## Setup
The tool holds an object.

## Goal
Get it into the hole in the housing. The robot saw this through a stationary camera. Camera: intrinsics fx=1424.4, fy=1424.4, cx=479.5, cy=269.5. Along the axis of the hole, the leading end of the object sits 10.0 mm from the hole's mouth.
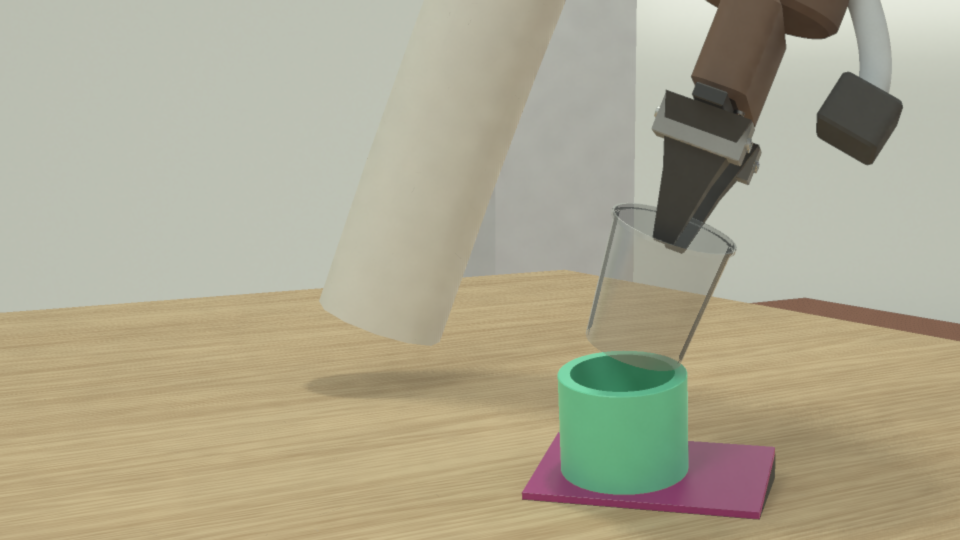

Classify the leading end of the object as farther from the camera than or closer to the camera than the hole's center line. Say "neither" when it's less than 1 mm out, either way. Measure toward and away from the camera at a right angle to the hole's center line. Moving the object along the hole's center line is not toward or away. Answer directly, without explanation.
farther
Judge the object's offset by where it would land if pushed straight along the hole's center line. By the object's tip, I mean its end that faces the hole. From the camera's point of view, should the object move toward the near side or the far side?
Toward the near side.
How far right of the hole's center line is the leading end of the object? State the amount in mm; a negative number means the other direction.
5.2
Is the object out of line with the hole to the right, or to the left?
right
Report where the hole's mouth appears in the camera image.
(622, 372)
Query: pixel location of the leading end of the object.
(633, 347)
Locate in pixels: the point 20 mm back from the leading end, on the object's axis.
(646, 307)
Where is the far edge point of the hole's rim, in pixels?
(621, 354)
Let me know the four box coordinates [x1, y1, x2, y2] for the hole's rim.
[570, 354, 674, 391]
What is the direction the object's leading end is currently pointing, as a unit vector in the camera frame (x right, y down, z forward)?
[-0.27, 0.91, 0.32]
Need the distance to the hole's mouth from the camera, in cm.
64.4 cm
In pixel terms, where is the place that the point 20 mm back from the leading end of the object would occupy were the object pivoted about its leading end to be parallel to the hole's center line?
(632, 305)
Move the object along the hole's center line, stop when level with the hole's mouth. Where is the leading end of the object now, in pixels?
(633, 368)
